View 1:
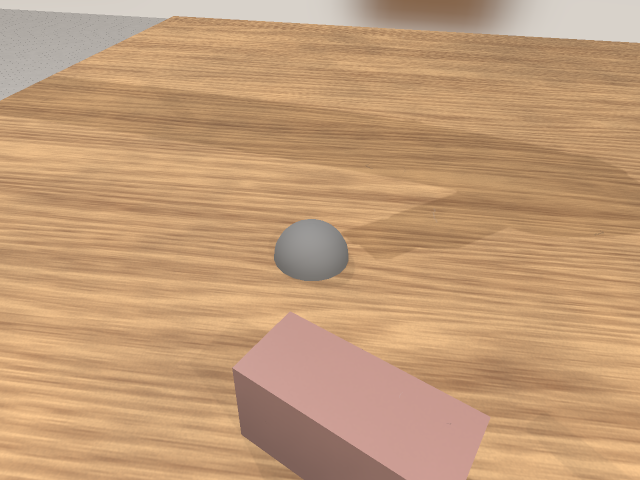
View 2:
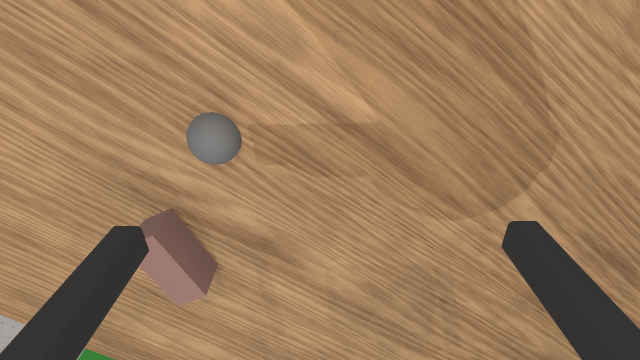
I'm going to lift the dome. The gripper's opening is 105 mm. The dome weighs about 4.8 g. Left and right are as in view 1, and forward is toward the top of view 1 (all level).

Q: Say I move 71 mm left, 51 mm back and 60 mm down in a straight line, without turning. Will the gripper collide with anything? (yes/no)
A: no
